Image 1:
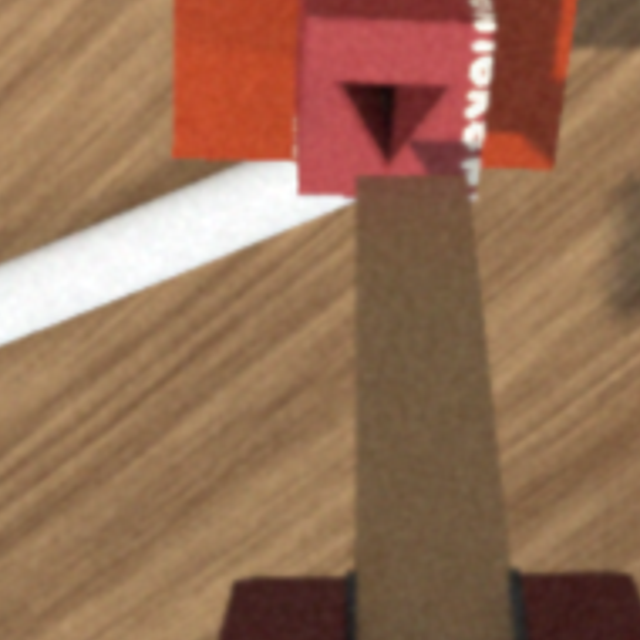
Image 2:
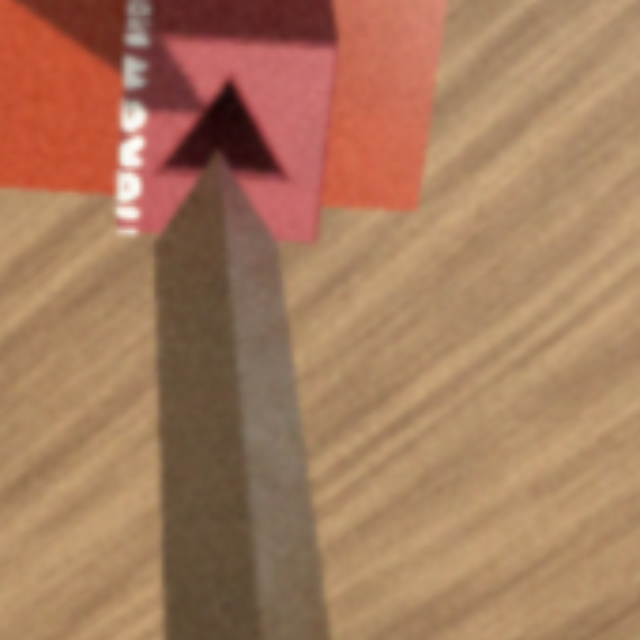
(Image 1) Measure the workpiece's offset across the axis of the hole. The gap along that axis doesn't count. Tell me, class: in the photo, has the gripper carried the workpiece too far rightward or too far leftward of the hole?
It has carried it too far rightward.

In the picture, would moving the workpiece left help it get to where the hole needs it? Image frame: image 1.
Yes

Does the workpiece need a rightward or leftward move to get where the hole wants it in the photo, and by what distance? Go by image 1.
Leftward, 0.7 mm

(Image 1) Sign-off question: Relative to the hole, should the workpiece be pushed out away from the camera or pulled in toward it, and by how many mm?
In toward the camera, 1.4 mm

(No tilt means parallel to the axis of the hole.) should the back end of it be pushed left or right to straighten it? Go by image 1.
right

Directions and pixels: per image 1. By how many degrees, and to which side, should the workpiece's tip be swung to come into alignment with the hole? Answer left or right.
2 degrees, left
